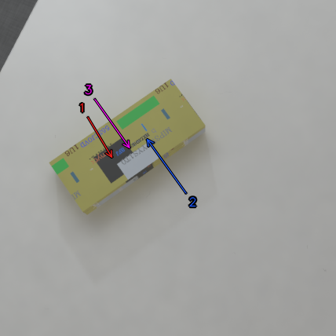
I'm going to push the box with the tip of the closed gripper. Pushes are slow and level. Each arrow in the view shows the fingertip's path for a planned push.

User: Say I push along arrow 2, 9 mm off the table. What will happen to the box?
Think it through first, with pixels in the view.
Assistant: The push goes from (186, 193) to (147, 139).
In the view, it goes mostly up.
The center of mass is at (129, 146).
The push's line passes right of the center of mass.
Pushing up, right of the center of mass, turns it counterclockwise.
Answer: It slides, and turns counterclockwise by about 20° (seen from above).
